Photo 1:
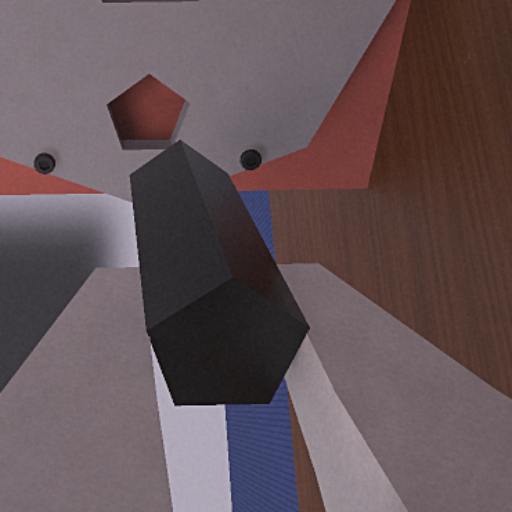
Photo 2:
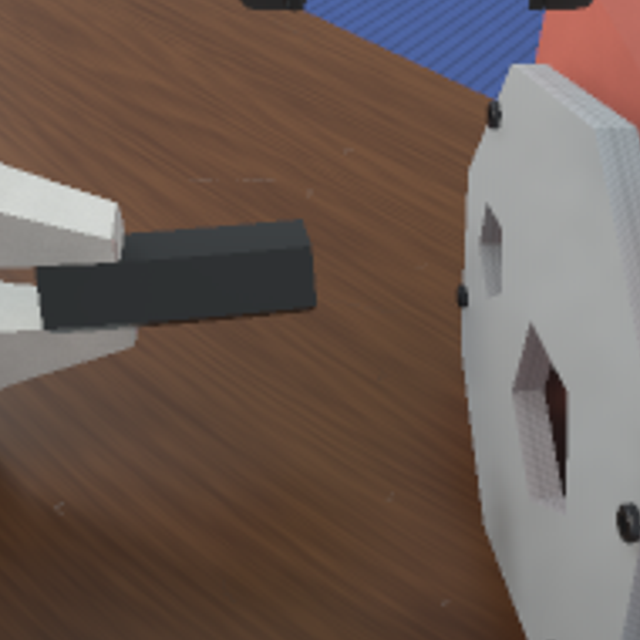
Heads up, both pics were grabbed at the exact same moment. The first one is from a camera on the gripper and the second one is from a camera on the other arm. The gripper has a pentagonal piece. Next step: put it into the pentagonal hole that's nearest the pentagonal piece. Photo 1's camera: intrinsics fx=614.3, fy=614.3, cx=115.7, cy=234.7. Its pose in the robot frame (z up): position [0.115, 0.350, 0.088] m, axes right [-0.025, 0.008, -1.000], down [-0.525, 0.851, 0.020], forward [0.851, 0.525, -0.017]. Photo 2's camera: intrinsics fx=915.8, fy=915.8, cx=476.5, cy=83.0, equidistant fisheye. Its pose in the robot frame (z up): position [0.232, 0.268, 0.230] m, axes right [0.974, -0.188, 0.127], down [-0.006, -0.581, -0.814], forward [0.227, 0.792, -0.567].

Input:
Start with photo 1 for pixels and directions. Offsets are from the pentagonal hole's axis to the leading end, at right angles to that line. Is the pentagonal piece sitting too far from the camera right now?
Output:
Yes

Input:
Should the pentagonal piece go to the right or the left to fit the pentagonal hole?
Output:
It should go to the left.

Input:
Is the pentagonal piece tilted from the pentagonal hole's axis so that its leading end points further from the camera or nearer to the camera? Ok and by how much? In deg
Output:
Further, 6 degrees

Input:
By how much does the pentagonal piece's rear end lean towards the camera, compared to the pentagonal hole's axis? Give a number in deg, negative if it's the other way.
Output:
6
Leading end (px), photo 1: (178, 189)
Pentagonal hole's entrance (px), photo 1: (148, 116)
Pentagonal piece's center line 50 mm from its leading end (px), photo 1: (212, 304)
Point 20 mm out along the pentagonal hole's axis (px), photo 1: (153, 144)
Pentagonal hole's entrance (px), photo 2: (491, 253)
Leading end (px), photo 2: (308, 268)
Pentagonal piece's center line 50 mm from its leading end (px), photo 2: (96, 286)
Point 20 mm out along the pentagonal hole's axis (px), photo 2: (408, 257)
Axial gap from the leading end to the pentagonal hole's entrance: 43.2 mm
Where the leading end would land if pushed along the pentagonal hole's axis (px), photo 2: (488, 261)
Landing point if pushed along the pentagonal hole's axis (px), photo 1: (161, 120)

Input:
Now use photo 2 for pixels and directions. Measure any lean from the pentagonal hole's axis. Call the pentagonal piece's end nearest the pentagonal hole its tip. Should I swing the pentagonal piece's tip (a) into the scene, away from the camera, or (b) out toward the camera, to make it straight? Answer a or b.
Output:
b

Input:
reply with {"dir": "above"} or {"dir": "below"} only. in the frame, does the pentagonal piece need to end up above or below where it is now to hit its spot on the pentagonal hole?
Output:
{"dir": "above"}
